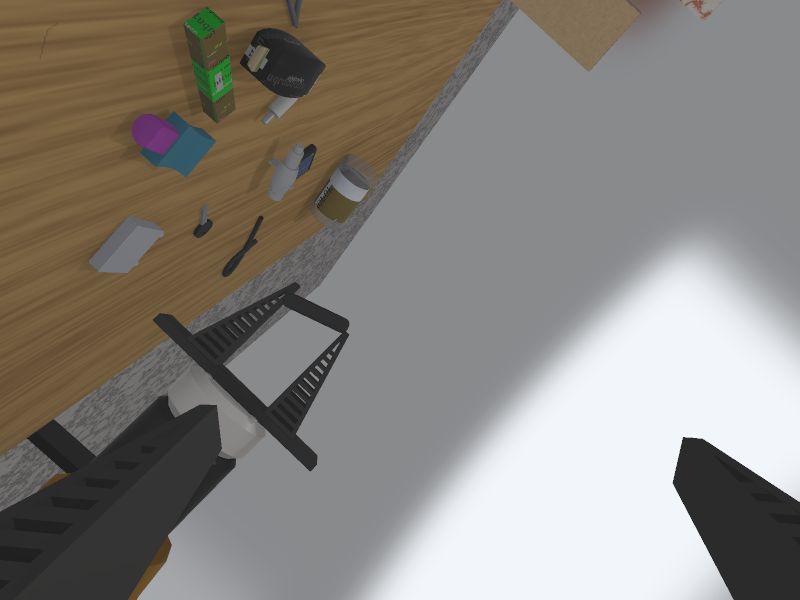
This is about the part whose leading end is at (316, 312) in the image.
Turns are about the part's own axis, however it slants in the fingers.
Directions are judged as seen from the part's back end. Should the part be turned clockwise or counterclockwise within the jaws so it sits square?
counterclockwise
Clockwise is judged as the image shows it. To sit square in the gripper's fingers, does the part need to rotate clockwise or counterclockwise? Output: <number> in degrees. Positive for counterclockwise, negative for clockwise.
-19.1
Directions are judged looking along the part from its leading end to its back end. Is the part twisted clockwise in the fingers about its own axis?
no
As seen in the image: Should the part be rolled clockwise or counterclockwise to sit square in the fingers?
clockwise
